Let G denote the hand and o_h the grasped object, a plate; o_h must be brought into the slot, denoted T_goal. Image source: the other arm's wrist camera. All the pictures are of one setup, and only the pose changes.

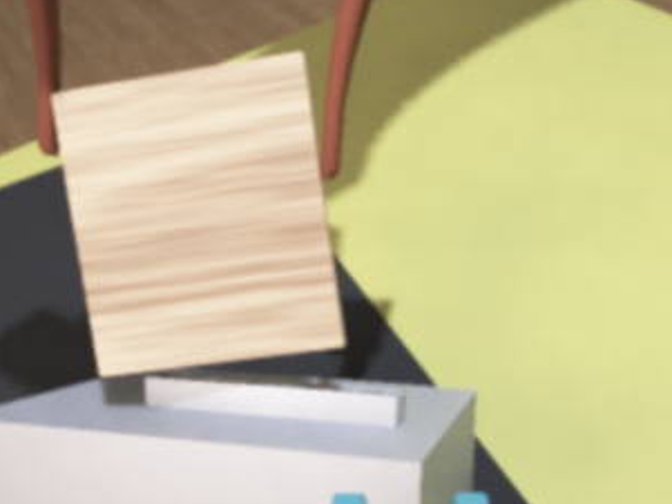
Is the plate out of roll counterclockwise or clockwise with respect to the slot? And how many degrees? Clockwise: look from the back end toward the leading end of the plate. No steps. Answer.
counterclockwise, 8 degrees
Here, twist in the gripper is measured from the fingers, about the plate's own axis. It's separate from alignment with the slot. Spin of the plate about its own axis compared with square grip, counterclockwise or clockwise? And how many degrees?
0 degrees
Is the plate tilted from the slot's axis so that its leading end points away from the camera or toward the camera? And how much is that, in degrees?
toward, 4 degrees
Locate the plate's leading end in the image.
(221, 361)
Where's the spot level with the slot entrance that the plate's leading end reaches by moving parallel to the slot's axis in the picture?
(221, 386)
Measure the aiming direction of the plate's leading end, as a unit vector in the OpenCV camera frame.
[0.13, 0.98, 0.11]

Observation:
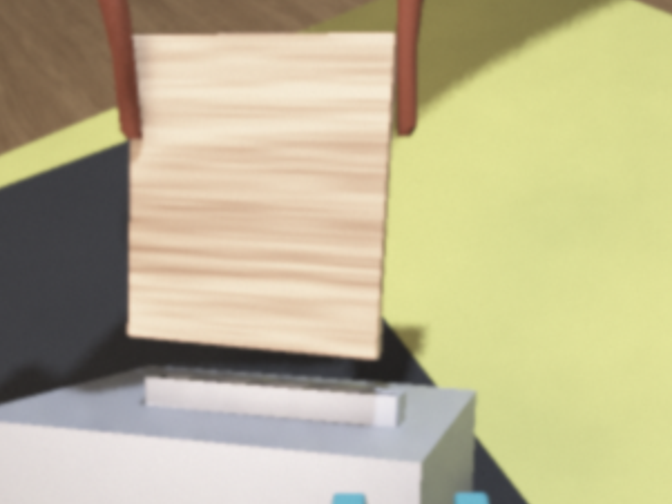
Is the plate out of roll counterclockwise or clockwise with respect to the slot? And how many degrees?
clockwise, 1 degree
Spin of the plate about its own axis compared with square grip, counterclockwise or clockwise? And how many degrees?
clockwise, 8 degrees
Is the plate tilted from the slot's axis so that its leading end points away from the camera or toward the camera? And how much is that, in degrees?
0 degrees
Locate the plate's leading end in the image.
(250, 346)
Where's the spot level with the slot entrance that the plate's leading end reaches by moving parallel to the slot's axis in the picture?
(249, 395)
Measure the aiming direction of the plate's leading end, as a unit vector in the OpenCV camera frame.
[-0.06, 0.99, 0.15]
